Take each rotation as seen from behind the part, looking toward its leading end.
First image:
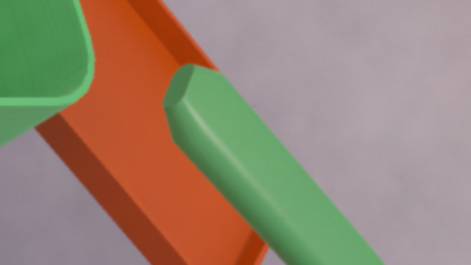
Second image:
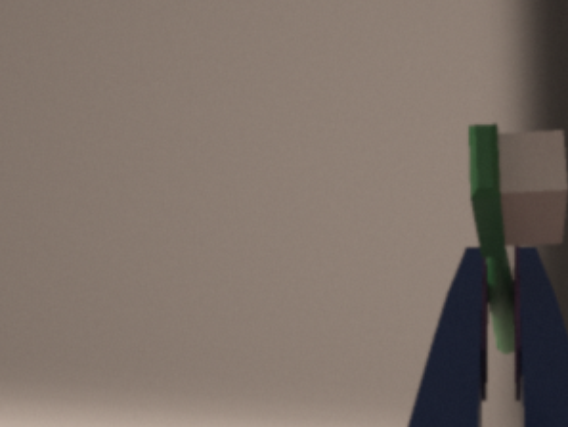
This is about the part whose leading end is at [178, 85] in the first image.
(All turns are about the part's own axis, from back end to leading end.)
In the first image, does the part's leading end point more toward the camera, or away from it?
Toward
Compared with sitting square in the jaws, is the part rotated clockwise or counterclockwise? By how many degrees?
2 deg counterclockwise
